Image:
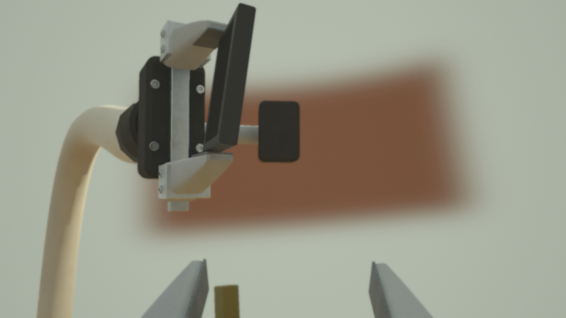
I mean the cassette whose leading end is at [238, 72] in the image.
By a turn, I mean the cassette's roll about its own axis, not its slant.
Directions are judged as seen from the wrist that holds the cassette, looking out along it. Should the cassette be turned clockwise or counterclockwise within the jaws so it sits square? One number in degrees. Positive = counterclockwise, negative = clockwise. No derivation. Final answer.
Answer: -8
